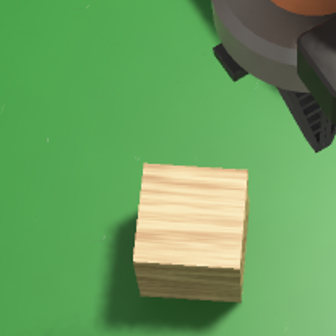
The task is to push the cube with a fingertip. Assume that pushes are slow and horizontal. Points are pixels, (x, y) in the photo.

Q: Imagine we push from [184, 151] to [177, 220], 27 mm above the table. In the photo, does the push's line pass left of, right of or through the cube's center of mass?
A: Left of it

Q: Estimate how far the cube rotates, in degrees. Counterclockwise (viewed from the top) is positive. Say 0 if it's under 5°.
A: 27
